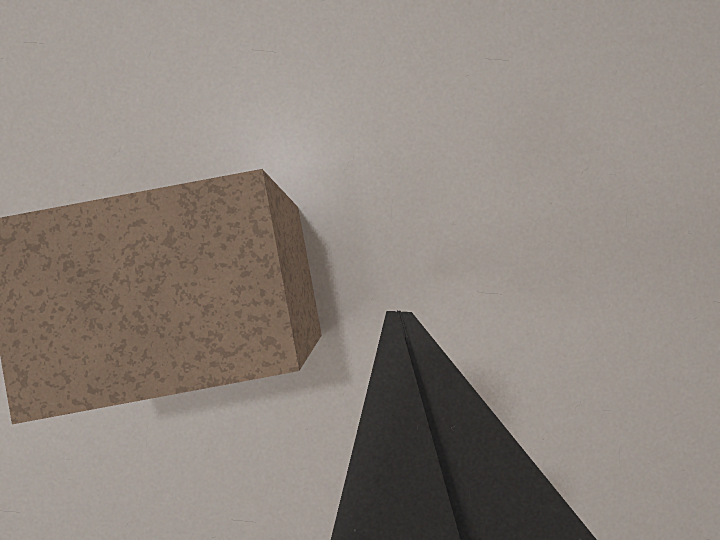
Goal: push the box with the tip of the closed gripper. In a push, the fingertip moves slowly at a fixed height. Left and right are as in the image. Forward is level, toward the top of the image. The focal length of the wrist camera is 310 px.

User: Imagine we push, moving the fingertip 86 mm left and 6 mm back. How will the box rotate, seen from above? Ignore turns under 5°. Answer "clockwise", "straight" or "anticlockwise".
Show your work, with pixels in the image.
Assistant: The push goes from [397, 321] to [209, 334].
In the image, it goes mostly left.
The center of mass is at [187, 291]. Projected to the push's height, it's at [152, 294].
The push's line passes below the center of mass.
Pushing left, below the center of mass, turns it clockwise.
Answer: clockwise
